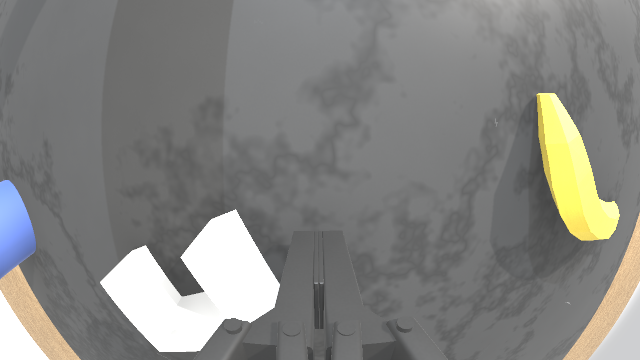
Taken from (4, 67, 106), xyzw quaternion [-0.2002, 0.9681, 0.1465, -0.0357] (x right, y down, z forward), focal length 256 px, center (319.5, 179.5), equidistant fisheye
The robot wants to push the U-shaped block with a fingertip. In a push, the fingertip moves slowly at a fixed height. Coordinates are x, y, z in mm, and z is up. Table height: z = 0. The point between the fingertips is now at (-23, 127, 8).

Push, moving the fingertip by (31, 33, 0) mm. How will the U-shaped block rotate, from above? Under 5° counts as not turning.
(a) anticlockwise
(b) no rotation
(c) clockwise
b
